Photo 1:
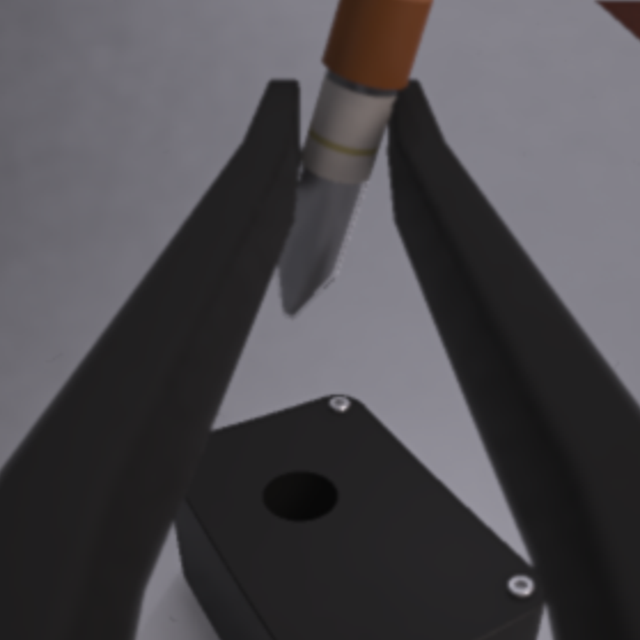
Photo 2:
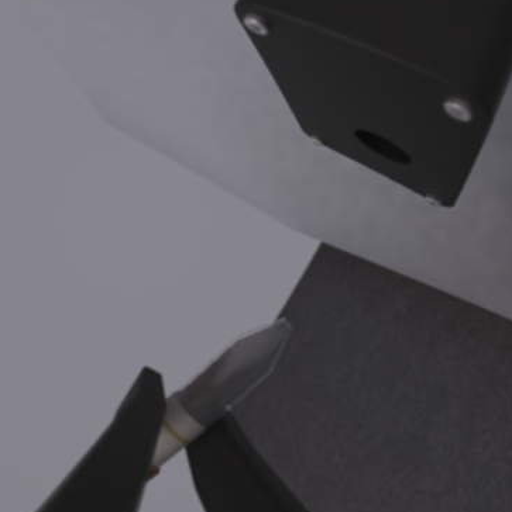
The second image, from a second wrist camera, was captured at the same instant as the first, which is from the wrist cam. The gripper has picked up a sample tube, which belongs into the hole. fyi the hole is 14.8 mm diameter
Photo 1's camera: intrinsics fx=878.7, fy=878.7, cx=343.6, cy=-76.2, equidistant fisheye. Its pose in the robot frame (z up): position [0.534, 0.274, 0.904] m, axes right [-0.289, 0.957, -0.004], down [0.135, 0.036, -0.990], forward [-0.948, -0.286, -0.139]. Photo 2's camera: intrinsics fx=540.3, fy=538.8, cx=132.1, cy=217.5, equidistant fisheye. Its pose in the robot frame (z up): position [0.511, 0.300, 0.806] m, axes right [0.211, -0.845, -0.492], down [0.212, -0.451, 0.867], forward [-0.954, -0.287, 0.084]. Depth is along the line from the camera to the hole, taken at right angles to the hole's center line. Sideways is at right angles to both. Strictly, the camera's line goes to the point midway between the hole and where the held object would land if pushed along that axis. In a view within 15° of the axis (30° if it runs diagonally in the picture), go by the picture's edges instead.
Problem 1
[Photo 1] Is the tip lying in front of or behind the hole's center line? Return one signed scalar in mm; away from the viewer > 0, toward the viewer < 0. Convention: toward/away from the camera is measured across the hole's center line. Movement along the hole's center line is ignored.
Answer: 0.3
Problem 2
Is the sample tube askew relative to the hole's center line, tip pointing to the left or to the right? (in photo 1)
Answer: Left
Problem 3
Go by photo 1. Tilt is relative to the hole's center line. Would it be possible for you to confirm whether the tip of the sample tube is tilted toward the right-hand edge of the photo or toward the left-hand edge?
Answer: It is tilted toward the left-hand edge.
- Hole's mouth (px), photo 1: (300, 495)
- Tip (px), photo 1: (288, 314)
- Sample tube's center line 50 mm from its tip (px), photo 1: (371, 48)
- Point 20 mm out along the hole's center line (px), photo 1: (297, 422)
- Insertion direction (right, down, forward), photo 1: [0.00, 0.99, 0.14]
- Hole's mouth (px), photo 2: (382, 147)
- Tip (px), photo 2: (288, 322)
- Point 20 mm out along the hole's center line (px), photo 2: (341, 224)
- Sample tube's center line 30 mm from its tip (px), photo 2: (190, 410)
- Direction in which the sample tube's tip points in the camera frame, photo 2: [0.71, -0.70, -0.08]
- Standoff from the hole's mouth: 44.8 mm
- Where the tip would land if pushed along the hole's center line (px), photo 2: (384, 149)
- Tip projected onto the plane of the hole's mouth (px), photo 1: (296, 494)
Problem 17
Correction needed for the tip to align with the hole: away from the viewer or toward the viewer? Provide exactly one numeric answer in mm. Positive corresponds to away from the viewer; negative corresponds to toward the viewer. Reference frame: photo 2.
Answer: -0.5
